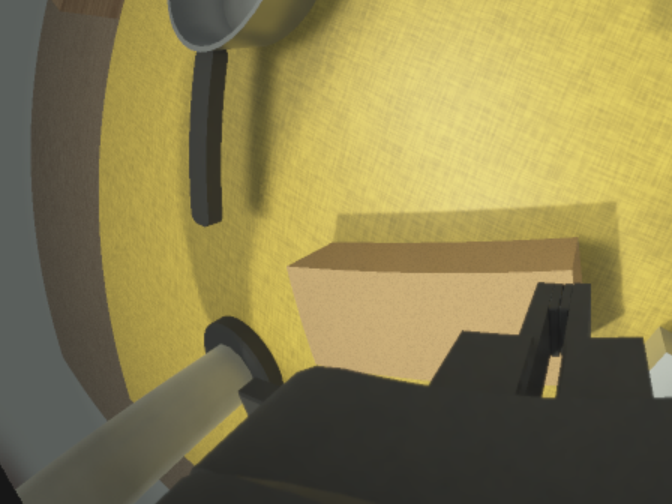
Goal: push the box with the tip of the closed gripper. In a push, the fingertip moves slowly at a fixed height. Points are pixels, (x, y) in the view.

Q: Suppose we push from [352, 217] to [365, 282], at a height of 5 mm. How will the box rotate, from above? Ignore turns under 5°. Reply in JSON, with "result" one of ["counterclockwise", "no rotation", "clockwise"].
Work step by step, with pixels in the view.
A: In the view, it goes mostly down.
The center of mass is at [435, 309]. Projected to the push's height, it's at [447, 295].
The push's line passes left of the center of mass.
Pushing down, left of the center of mass, turns it counterclockwise.
Answer: {"result": "counterclockwise"}
